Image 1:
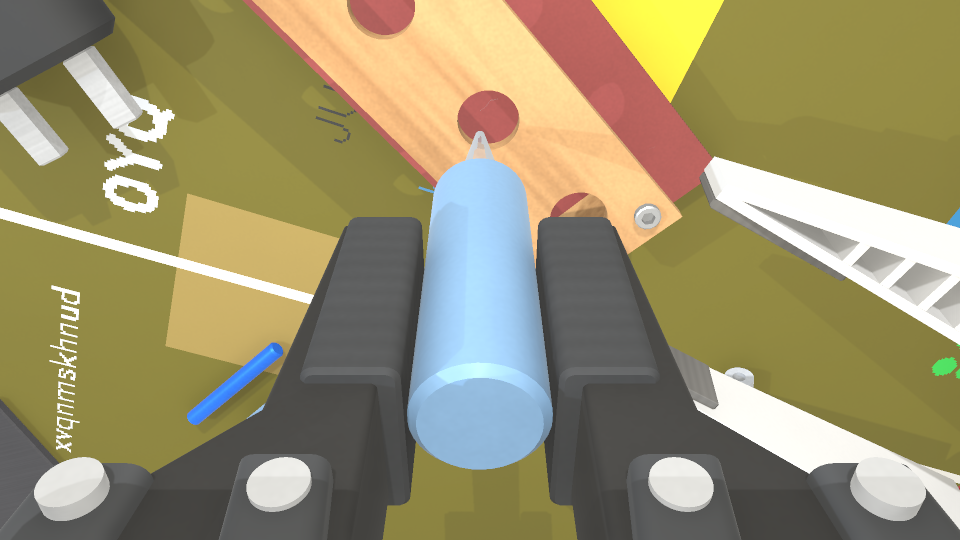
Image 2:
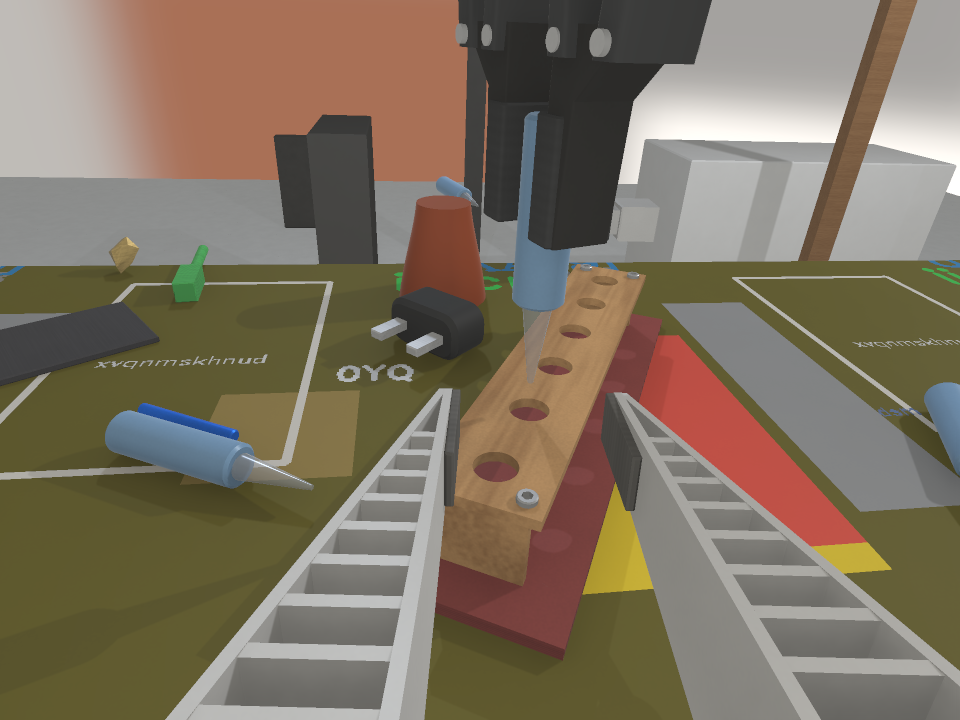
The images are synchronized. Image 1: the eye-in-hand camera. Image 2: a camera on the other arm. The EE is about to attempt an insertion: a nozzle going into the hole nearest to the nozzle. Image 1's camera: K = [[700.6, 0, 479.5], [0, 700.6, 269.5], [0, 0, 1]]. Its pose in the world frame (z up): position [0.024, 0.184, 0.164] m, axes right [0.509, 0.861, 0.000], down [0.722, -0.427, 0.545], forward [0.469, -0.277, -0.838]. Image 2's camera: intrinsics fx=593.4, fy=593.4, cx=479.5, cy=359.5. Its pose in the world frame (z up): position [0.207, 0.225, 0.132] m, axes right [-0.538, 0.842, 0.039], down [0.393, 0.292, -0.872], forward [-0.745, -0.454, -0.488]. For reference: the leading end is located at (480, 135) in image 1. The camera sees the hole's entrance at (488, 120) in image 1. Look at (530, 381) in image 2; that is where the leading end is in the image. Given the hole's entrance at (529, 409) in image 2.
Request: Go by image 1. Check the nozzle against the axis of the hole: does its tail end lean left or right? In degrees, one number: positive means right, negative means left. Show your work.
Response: Leading end at (480, 135)
50 mm back along its center line: (479, 283)
If it were straight, that would be at (480, 283)
The difference has a component of 0.1 px left
At about 7.73 px/mm, that's 0.1 / 7.73 = 0.0 mm
Its tail end leans asin(0.0 / 50) = 0° that way
=> 0

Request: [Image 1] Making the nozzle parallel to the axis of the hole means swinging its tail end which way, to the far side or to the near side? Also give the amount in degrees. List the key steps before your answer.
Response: If it were straight, the nozzle would be seen about 22° from end-on
It's seen about 22° from end-on
Its tail end leans 22 - 22 = 0°
=> 0°

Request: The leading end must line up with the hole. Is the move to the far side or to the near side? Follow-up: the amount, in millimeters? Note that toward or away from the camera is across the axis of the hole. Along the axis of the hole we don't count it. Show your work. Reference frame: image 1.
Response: Image 1: leading end at (480, 135), hole at (488, 120)
Image 2: leading end at (530, 381), hole at (529, 409)
Let g be the gap along the axis, d the offset away from image 1's camera, and s the offset to the right in image 1
s ≈ -1.7 mm
In image 1 it looks 2.6 mm out along the axis: 0.36 g + 0.93 d + 0.02 s = 2.6
In image 2 it looks 8.3 mm out along the axis: 0.83 g - 0.32 d - 0.45 s = 8.3
Solving: g = 8.8 mm, d = -0.6 mm
=> Far side, 0.6 mm
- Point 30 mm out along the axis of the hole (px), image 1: (490, 187)
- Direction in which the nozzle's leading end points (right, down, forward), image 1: [0.00, -0.54, 0.84]
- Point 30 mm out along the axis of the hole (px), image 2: (537, 321)
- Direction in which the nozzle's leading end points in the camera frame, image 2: [-0.04, 0.87, 0.49]
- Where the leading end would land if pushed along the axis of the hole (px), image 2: (527, 406)
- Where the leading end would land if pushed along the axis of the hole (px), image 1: (480, 118)

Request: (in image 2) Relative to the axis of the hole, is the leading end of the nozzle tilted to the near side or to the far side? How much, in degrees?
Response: 0°
